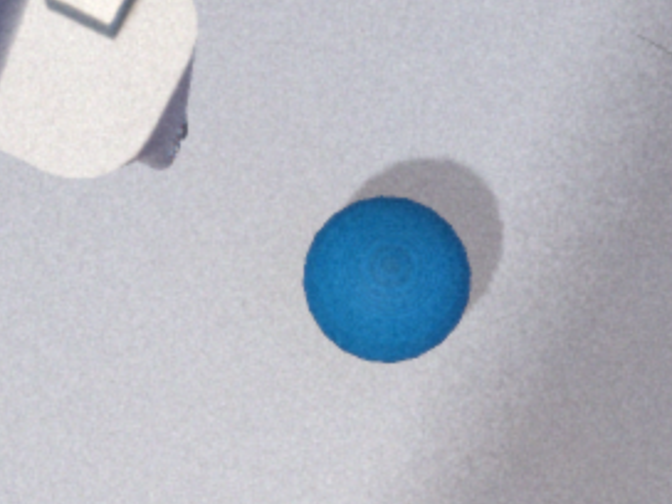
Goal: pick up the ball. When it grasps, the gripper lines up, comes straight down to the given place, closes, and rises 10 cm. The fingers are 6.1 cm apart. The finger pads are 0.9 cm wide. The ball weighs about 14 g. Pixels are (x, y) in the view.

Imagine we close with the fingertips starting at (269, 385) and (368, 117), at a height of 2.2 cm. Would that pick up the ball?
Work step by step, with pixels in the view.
Way in: clear.
The fingers overlap it by 1.0 cm from their tips.
They meet a corner or a slope.
That's too steep for friction to hold.
Answer: No.
